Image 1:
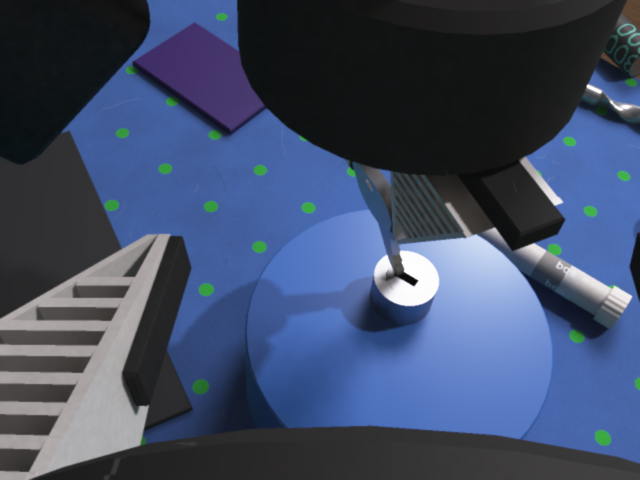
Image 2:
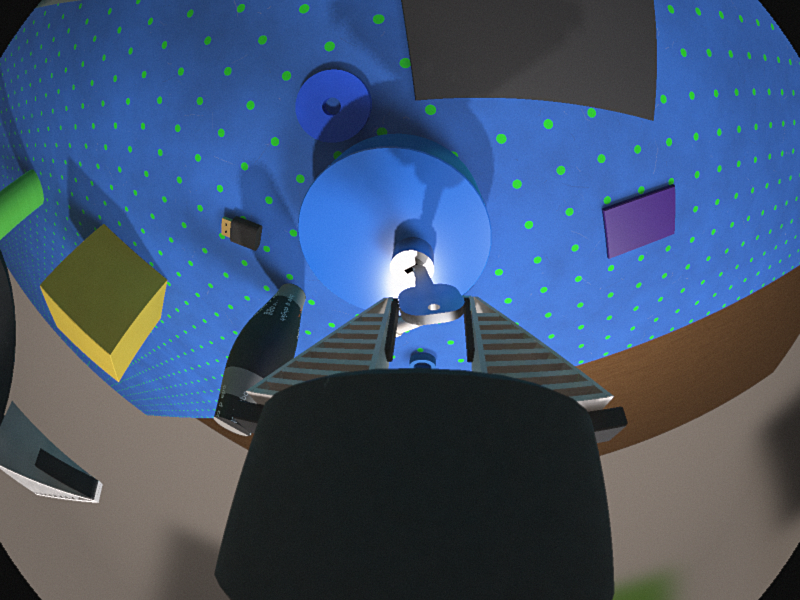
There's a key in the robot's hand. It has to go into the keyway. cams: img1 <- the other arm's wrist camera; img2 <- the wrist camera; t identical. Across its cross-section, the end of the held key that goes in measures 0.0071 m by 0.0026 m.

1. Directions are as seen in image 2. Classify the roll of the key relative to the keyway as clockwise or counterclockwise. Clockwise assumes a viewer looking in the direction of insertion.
Clockwise

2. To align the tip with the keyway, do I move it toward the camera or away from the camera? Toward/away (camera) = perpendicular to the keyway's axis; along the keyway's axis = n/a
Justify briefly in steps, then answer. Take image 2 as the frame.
Image 2: tip at (416, 267), keyway at (411, 269)
Image 1: tip at (399, 271), keyway at (406, 277)
Let g be the gap along the axis, d the offset away from image 2's camera, and s the offset to the right in image 2
s ≈ 2.3 mm
In image 2 it looks -1.0 mm out along the axis: 0.59 g + 0.81 d - 0.01 s = -1.0
In image 1 it looks -2.7 mm across the axis (right is positive): 0.83 d - 0.56 s = -2.7
Solving: g = 0.7 mm, d = -1.7 mm
Answer: Away

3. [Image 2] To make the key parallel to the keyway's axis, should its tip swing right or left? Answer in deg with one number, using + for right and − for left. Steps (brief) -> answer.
Tip at (416, 267)
30 mm back along its center line: (428, 296)
If it were straight, that would be at (413, 313)
The difference has a component of 13.0 px right
At about 2.64 px/mm, that's 13.0 / 2.64 = 4.9 mm
Its back end leans asin(4.9 / 30) = 9° that way, so its tip points left
Answer: 9

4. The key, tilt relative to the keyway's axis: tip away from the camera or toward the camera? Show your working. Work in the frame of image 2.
Tip at (416, 267)
30 mm back along its center line: (428, 296)
If it were straight, that would be at (413, 313)
The difference has a component of 15.3 px toward the camera
At about 1.93 px/mm, that's 15.3 / 1.93 = 7.9 mm
Its back end leans asin(7.9 / 30) = 15° that way, so its tip points away from the camera
Answer: Away

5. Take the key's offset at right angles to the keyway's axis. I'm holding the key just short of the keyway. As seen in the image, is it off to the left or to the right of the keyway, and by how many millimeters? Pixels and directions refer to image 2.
To the right, 2.3 mm

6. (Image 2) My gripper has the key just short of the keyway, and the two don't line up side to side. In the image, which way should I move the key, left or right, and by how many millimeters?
Left, 2.3 mm
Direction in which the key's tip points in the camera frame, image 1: [0.24, 0.63, 0.74]
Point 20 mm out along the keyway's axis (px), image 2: (408, 297)
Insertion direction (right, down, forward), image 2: [0.09, -0.67, 0.74]
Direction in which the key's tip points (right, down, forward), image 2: [-0.09, -0.46, 0.88]
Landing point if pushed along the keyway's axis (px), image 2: (417, 266)
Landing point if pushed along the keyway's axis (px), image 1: (398, 273)
